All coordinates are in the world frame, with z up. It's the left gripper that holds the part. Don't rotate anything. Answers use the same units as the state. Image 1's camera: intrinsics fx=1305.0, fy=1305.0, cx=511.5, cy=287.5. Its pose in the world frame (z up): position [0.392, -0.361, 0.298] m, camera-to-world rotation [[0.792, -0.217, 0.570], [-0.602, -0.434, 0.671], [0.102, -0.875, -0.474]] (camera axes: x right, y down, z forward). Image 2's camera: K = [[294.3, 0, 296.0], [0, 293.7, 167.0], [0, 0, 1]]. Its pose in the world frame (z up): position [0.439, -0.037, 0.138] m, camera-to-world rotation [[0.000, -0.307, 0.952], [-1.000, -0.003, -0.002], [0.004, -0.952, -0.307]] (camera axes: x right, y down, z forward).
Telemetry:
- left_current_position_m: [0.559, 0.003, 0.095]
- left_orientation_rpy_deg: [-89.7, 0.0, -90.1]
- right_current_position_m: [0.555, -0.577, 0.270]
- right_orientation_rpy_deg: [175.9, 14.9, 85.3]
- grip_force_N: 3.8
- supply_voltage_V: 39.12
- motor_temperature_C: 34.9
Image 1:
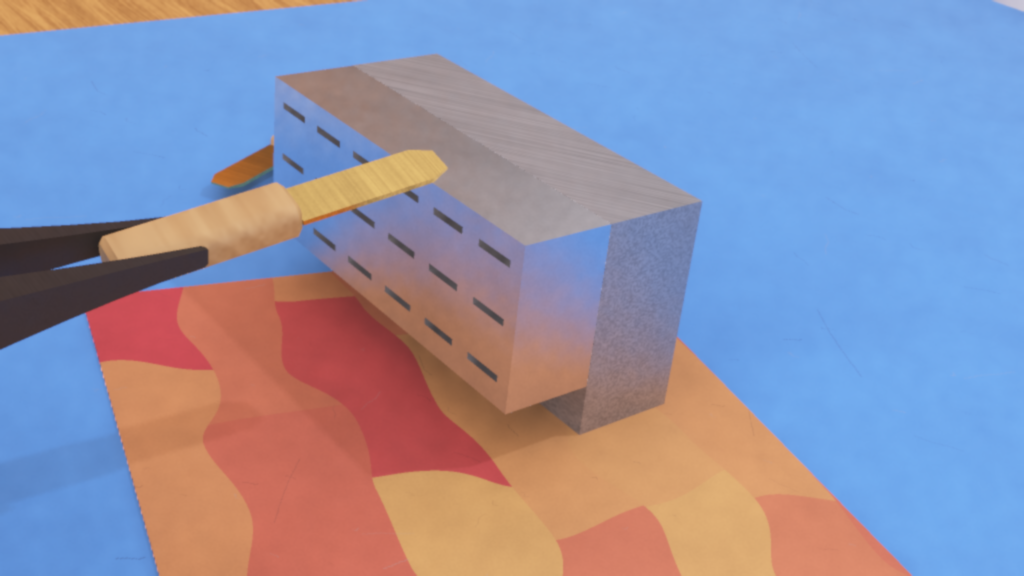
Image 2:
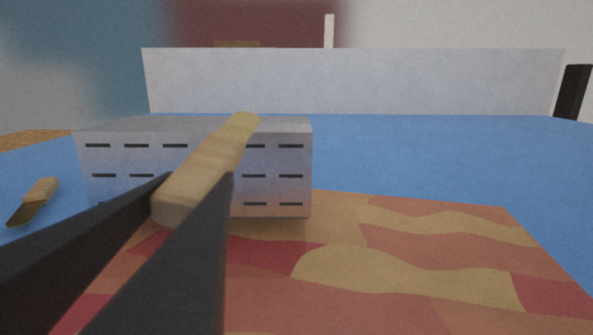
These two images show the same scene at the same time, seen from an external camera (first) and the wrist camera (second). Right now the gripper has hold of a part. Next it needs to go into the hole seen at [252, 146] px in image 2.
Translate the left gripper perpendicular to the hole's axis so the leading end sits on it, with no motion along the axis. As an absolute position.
[0.559, 0.003, 0.069]

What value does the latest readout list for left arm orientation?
[-89.7, 0.0, -90.1]
